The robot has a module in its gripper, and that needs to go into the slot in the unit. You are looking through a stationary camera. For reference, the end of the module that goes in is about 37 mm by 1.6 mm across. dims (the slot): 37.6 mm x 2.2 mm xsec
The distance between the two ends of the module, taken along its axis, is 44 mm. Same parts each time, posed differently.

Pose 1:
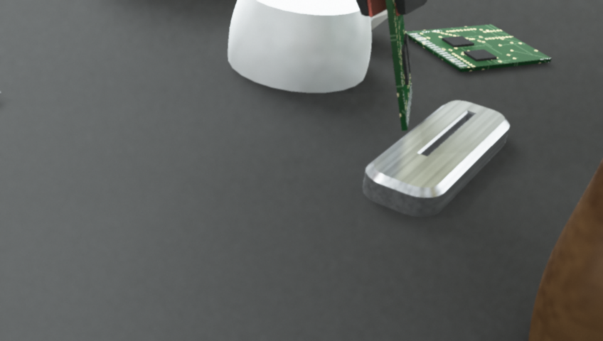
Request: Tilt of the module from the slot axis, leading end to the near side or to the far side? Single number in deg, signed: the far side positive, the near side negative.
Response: -6
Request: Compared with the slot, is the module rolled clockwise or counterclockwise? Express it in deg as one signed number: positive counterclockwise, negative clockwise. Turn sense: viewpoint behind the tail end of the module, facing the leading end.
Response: +22
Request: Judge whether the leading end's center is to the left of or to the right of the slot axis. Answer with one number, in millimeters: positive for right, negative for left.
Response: -13.0
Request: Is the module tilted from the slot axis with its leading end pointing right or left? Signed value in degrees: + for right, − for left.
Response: +17
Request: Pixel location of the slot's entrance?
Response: [448, 132]
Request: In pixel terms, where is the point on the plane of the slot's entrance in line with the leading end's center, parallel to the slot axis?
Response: [404, 126]

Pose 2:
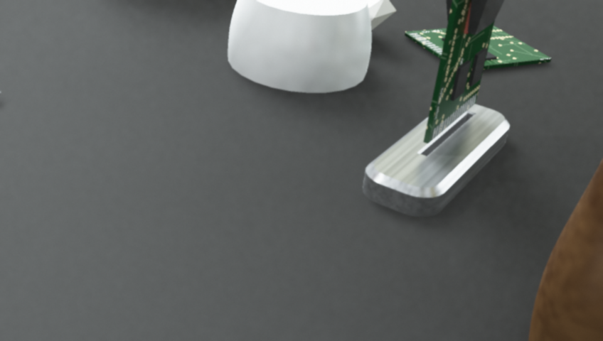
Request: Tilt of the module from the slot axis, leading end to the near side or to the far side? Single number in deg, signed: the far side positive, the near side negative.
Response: 0
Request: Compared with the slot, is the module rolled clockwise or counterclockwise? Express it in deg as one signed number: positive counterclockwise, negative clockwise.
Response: 0
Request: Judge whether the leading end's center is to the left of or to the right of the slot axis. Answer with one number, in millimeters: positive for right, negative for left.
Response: 0.0
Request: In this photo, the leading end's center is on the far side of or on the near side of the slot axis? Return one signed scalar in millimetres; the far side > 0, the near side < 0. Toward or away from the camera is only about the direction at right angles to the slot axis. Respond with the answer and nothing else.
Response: 0.0
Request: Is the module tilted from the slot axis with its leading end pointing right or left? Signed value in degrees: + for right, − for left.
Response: 0
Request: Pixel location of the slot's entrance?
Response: [448, 132]
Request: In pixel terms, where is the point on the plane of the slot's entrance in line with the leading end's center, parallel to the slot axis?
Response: [448, 132]

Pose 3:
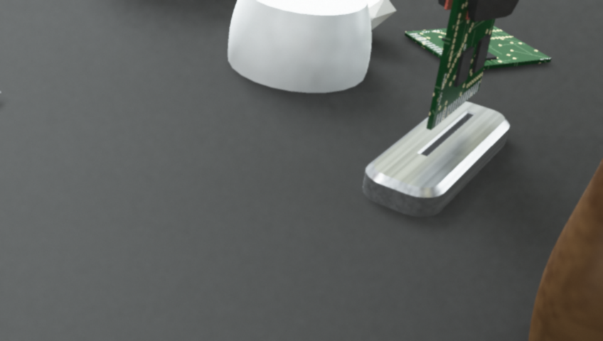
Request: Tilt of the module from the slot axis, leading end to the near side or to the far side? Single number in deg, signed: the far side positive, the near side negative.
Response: 0
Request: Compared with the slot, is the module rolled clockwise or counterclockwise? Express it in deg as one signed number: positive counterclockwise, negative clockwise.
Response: 0
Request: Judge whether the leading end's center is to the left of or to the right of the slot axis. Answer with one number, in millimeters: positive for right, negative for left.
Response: 0.0
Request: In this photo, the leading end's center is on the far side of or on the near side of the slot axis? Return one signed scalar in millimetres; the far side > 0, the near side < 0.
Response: +0.1
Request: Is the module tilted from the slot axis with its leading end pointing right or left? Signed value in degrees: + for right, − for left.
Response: 0
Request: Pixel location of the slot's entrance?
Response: [448, 132]
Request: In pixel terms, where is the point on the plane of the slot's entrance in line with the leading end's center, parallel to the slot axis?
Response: [448, 132]

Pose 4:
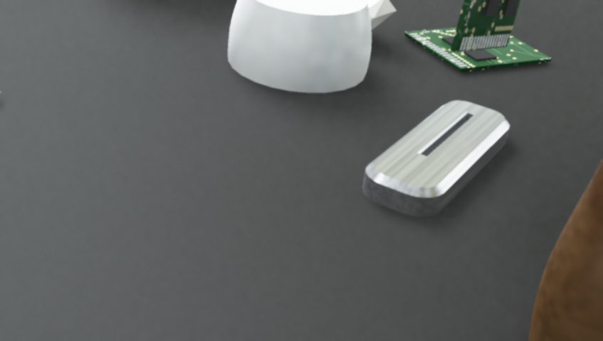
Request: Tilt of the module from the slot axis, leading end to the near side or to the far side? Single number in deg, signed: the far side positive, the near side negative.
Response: -11
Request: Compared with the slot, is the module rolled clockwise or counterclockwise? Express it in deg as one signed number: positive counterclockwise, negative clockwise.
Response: -5
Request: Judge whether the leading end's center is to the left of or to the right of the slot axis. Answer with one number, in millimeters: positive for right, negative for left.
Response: +3.6
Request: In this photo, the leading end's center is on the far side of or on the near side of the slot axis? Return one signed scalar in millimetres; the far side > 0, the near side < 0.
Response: -1.0
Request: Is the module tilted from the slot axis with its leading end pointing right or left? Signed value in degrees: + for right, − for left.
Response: -3
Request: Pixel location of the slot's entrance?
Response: [448, 132]
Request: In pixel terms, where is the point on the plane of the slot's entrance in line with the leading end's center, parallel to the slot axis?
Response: [460, 136]

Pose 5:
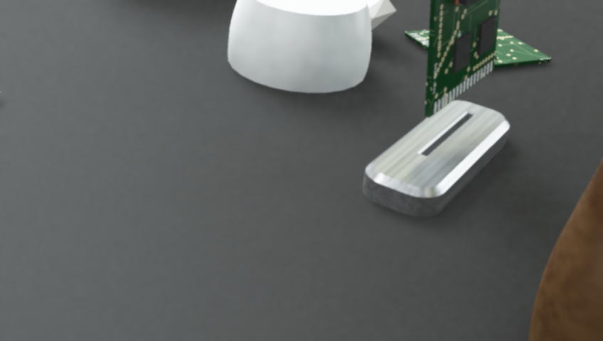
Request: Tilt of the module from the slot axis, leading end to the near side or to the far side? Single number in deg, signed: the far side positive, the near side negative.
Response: +6
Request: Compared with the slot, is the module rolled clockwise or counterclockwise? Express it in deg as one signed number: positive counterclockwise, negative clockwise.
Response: -8
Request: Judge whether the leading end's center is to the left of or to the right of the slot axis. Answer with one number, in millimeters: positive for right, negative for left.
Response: +1.0
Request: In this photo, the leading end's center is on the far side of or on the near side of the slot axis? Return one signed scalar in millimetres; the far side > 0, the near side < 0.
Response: +5.9
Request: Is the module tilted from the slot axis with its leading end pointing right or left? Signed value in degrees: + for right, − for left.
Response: +7
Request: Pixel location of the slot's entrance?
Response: [448, 132]
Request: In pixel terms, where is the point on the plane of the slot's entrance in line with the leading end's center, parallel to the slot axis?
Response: [453, 124]

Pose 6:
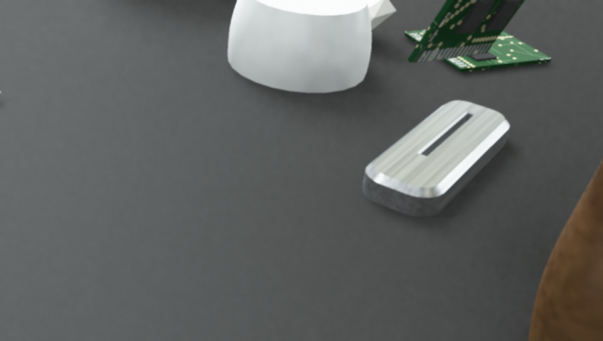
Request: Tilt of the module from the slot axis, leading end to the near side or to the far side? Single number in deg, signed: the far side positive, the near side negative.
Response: +5
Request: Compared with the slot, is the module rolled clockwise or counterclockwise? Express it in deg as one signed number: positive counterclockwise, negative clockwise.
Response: -15
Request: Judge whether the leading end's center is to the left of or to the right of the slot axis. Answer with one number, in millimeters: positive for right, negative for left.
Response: -4.4
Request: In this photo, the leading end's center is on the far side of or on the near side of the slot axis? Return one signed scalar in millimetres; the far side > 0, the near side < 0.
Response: -11.2
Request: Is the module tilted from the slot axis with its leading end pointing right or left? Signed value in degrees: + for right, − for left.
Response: -21
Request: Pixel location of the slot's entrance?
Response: [448, 132]
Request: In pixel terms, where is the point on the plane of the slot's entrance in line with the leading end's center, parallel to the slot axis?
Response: [430, 145]

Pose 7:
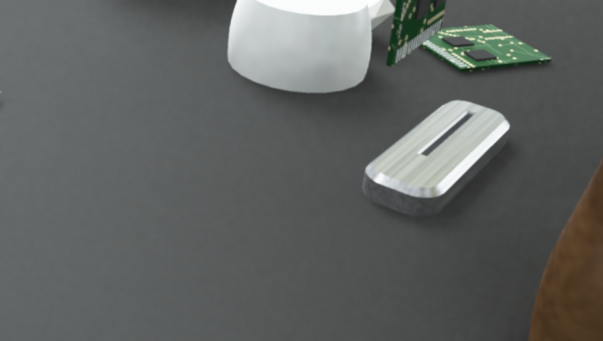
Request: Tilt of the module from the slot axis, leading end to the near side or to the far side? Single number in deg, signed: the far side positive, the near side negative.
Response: -1
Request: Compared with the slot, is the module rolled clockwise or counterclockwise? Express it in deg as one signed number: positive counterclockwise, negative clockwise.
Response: +3
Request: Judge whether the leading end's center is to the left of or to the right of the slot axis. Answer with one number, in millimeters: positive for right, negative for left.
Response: -14.1
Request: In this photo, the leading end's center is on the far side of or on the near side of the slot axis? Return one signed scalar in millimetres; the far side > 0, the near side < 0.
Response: -13.0
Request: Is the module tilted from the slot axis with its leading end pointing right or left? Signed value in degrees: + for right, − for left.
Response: +1
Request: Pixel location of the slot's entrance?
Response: [448, 132]
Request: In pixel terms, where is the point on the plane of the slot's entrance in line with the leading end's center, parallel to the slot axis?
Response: [396, 141]

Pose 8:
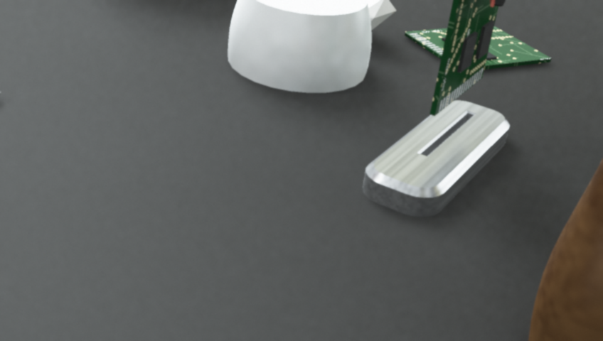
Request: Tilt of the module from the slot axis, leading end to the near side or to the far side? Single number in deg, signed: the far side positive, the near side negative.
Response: 0
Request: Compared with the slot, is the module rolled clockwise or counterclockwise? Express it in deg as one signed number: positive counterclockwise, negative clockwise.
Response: 0
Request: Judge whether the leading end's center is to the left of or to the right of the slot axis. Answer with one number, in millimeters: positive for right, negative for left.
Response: +0.2
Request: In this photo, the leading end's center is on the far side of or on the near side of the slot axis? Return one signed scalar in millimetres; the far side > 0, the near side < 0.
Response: -0.1
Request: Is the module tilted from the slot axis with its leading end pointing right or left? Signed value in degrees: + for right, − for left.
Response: 0
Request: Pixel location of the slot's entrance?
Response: [448, 132]
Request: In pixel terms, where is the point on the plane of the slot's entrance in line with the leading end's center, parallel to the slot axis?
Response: [449, 132]
